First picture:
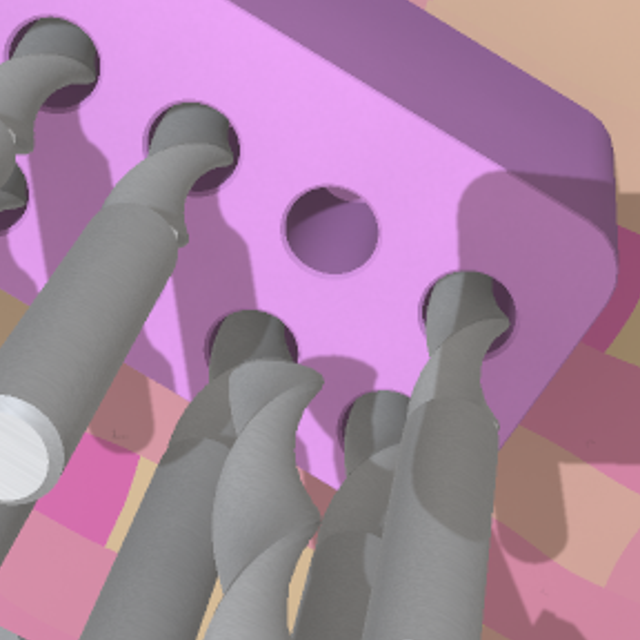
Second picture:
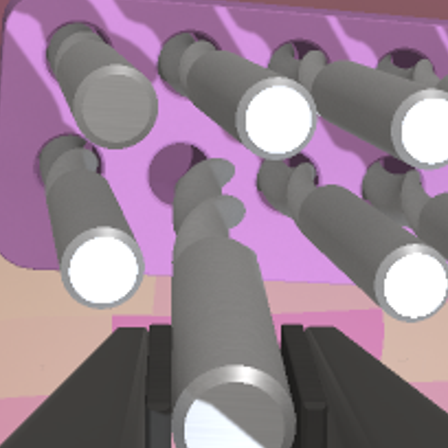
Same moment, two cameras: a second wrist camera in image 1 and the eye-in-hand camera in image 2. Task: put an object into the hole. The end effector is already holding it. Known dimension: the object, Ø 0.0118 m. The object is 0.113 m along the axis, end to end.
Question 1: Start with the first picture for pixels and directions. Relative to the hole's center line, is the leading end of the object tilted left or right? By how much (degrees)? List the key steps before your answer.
Leading end at (277, 379)
30 mm back along its center line: (267, 520)
If it were straight, that would be at (229, 511)
The difference has a component of 38.1 px right
At about 9.42 px/mm, that's 38.1 / 9.42 = 4.0 mm
Its back end leans asin(4.0 / 30) = 8° that way, so its leading end points left
=> 8° left
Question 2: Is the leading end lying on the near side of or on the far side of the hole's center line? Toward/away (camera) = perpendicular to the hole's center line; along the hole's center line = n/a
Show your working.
The first picture: leading end at (277, 379), hole at (331, 232)
The second picture: leading end at (204, 179), hole at (180, 175)
Let g be the gap along the axis, d the offset away from the first picture's camera, and s the offset to the right in the first picture
s ≈ -0.2 mm
In the first picture it looks 19.2 mm out along the axis: 0.41 g + 0.91 d = 19.2
In the second picture it looks 3.4 mm out along the axis: 0.22 g - 0.84 d - 0.5 s = 3.4
Solving: g = 35.1 mm, d = 5.3 mm
=> Far side
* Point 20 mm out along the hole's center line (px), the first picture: (309, 292)
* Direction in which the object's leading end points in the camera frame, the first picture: [0.02, -0.35, 0.93]
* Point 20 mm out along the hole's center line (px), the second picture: (194, 193)
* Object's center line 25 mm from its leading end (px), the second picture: (208, 212)
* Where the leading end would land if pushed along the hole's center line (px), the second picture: (178, 149)
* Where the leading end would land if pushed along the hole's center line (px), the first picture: (318, 264)
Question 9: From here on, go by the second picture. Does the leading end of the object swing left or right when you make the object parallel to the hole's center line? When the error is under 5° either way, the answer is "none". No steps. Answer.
Left
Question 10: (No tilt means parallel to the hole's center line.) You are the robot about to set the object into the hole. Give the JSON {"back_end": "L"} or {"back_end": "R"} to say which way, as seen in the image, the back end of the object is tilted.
{"back_end": "L"}
